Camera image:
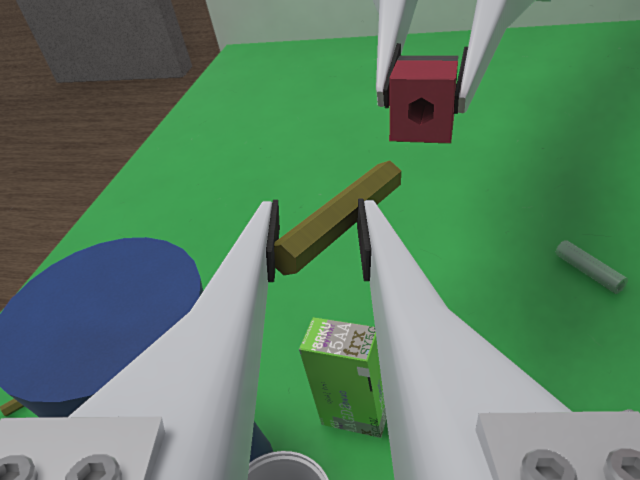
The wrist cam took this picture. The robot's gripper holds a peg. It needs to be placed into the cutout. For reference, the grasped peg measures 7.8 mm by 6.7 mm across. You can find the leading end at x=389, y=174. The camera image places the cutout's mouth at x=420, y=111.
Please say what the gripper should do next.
Tilt the peg's back end 21 degrees to the right and 5 degrees toward the viewer, pivoting on its leading end. Twist it 3 degrees anticlockwise, as seen from its back end. Shift the peg 0.36 cm to the right and 0.67 cm toward the viewer. Then guide it straight in.
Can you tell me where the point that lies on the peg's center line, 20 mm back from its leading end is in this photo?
x=346, y=208
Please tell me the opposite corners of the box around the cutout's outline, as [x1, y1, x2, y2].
[408, 98, 434, 124]
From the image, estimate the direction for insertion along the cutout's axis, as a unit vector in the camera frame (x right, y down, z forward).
[0.23, -0.52, 0.82]
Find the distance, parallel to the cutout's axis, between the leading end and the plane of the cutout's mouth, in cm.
3.01 cm
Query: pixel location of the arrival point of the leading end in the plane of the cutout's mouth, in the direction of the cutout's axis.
x=402, y=129
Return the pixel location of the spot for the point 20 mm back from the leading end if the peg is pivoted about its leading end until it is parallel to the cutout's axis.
x=377, y=213
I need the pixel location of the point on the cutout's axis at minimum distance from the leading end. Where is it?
x=410, y=153
